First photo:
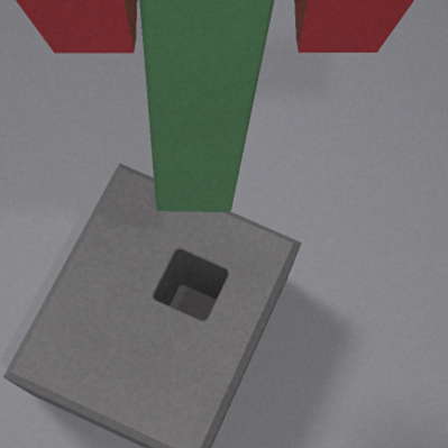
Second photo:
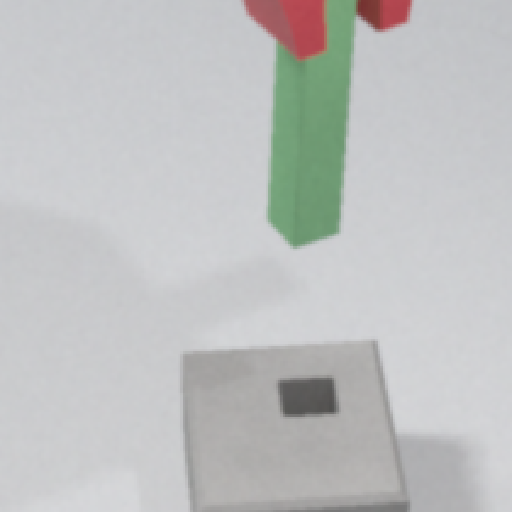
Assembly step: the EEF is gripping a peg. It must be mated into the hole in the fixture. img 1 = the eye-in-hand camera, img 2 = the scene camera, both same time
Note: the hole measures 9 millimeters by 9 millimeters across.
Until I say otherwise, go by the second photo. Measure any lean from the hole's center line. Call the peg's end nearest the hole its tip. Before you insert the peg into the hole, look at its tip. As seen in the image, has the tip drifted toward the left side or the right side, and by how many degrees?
The left side, 2 degrees
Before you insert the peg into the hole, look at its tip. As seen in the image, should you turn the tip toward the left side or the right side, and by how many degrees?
The right side, 2 degrees
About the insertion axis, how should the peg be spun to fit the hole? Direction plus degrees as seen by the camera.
CW 25°
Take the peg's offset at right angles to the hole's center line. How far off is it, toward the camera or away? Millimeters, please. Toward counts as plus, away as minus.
-3.0 mm
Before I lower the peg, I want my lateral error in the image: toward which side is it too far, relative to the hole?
The left.
